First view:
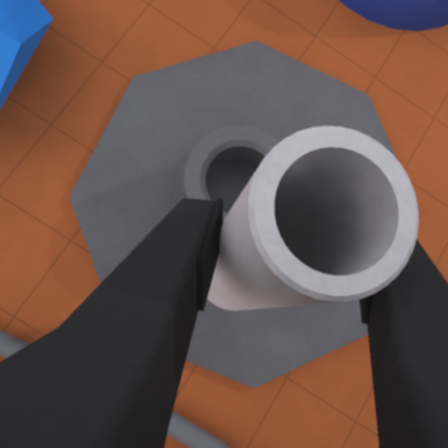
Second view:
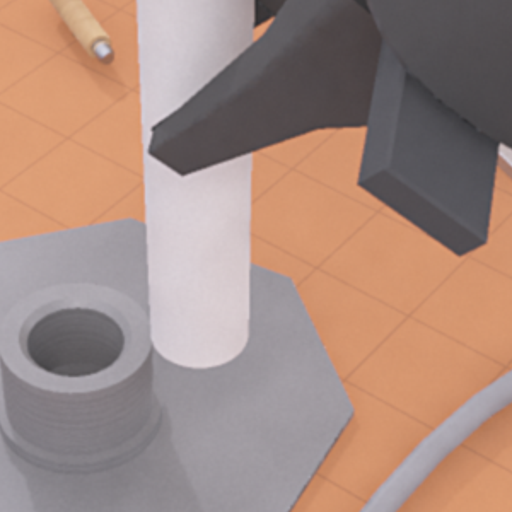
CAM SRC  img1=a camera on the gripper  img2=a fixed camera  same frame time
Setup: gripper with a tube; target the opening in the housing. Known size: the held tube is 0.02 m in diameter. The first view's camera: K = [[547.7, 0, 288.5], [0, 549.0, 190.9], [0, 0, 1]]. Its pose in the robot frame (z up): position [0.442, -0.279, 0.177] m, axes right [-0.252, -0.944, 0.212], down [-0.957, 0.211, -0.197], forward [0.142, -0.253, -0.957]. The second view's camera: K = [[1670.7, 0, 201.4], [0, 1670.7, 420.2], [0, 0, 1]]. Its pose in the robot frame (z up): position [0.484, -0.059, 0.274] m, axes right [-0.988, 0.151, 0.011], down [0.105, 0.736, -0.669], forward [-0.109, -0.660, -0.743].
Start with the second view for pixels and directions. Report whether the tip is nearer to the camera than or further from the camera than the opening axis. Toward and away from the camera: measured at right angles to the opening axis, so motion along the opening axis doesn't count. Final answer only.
Nearer
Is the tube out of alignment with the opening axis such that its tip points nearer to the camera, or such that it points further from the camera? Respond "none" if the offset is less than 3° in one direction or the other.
none
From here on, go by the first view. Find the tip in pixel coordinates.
(235, 271)
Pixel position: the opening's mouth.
(242, 179)
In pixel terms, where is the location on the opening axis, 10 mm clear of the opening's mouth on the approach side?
(246, 171)
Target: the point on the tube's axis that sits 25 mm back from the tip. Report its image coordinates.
(249, 262)
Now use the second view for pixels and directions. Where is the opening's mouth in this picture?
(75, 336)
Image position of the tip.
(199, 333)
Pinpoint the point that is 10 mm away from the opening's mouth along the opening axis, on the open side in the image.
(73, 301)
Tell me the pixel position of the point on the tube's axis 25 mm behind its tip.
(198, 240)
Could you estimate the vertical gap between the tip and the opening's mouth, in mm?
6 mm
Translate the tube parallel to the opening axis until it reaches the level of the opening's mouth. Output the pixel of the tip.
(199, 354)
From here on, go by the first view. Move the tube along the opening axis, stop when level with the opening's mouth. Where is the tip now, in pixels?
(232, 273)
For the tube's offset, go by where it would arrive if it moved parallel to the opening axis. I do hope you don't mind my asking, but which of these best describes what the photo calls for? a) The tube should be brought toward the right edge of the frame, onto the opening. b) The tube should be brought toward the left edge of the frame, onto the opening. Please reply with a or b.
a
